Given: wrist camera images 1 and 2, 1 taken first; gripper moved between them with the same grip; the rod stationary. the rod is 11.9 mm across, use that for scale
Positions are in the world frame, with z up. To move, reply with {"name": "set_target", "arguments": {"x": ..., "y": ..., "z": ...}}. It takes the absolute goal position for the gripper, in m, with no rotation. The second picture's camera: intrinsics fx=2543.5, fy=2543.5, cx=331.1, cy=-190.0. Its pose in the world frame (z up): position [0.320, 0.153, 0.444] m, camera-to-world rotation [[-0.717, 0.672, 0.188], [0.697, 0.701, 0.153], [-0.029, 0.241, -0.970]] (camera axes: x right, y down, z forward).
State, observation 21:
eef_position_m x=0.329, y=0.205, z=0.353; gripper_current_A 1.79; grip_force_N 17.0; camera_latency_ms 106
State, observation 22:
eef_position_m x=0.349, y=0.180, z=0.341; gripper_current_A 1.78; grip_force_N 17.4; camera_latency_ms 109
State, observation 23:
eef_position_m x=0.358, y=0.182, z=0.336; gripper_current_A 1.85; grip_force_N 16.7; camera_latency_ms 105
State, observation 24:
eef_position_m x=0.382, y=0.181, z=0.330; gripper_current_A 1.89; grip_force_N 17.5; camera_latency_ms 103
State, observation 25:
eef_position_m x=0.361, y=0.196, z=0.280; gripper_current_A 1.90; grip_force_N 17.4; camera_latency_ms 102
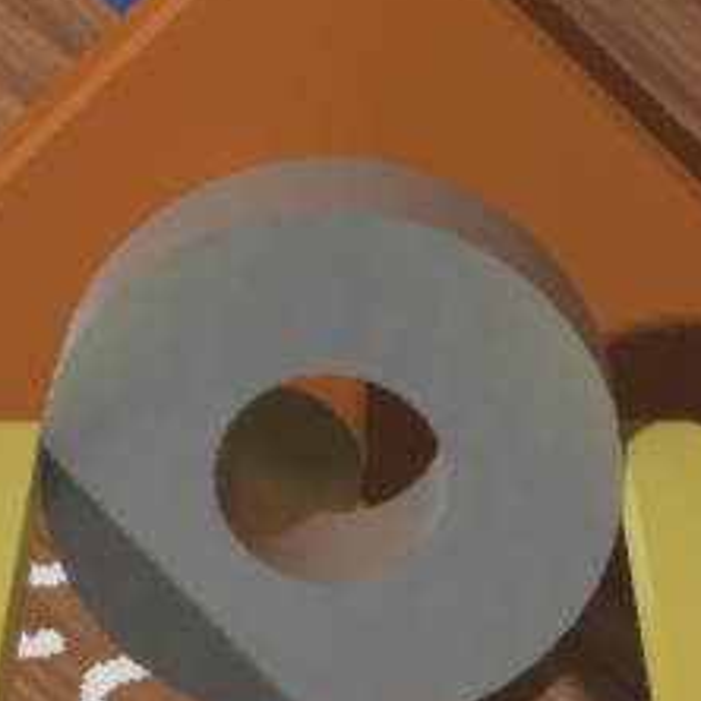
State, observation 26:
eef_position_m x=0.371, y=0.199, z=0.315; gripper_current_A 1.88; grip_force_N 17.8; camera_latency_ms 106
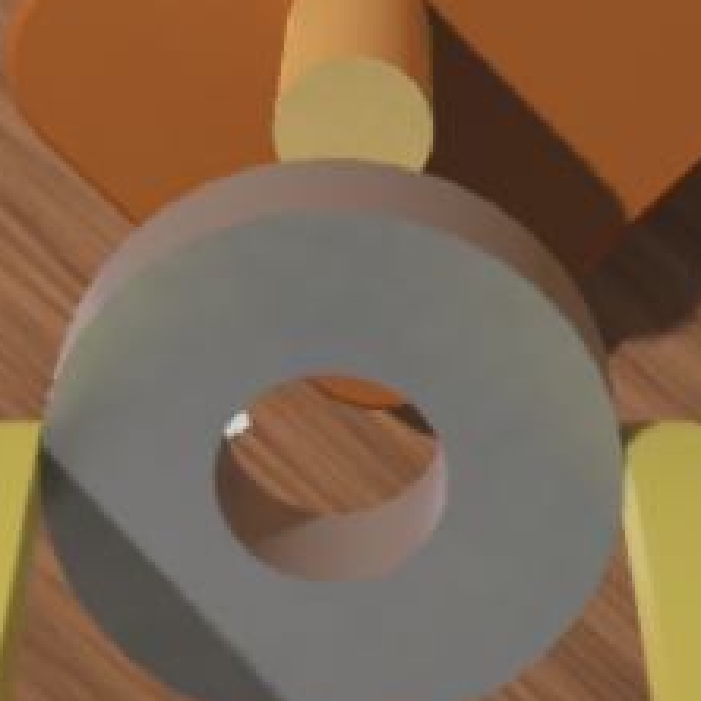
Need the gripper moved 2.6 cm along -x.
{"name": "set_target", "arguments": {"x": 0.345, "y": 0.199, "z": 0.315}}
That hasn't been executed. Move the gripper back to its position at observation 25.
{"name": "set_target", "arguments": {"x": 0.361, "y": 0.196, "z": 0.280}}
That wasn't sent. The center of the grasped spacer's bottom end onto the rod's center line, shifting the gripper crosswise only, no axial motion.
{"name": "set_target", "arguments": {"x": 0.371, "y": 0.199, "z": 0.315}}
